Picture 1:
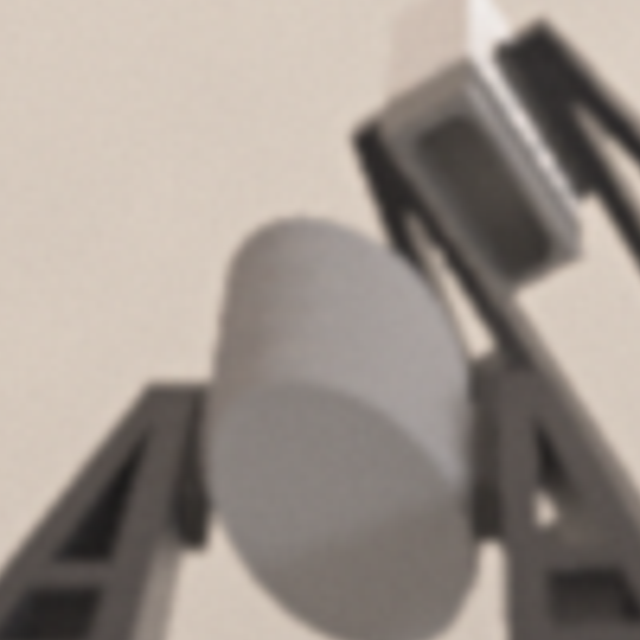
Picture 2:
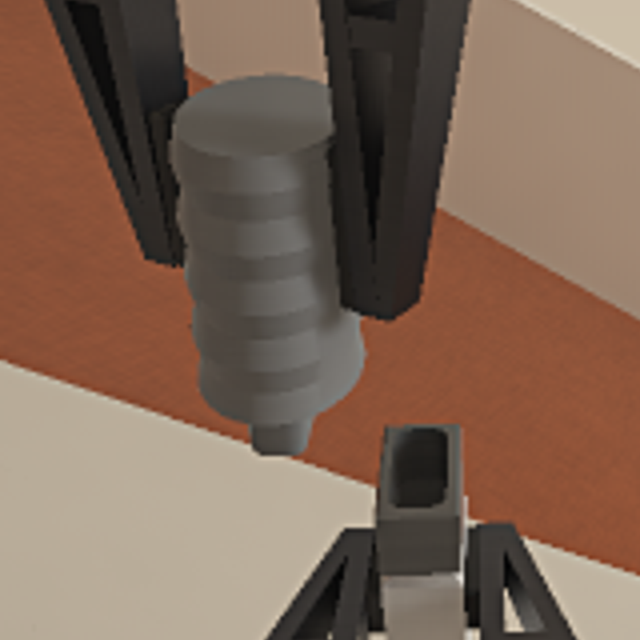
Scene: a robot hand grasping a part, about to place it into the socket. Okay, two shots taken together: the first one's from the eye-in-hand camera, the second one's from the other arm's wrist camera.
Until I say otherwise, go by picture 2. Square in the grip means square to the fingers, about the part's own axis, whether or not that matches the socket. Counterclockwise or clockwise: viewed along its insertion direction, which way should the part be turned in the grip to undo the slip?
It should be turned clockwise in the grip.

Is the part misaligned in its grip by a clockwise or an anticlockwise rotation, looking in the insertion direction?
Anticlockwise

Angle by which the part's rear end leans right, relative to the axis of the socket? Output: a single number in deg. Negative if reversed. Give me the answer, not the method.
3

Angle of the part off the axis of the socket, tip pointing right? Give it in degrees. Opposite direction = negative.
-3

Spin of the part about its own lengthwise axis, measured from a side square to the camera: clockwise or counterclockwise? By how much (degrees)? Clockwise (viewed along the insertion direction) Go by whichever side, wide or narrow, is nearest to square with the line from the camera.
Clockwise, 11°
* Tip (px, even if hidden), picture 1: (348, 314)
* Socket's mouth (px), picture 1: (484, 199)
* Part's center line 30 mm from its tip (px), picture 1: (344, 504)
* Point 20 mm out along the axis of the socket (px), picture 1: (485, 308)
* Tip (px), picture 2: (287, 418)
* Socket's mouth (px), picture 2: (419, 466)
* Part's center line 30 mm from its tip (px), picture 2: (264, 137)
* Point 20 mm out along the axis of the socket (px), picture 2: (405, 298)
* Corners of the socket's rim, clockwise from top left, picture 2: (394, 429), (449, 427), (446, 506), (386, 509)
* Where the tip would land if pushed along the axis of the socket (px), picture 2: (295, 472)
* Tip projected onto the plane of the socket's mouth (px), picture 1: (352, 277)
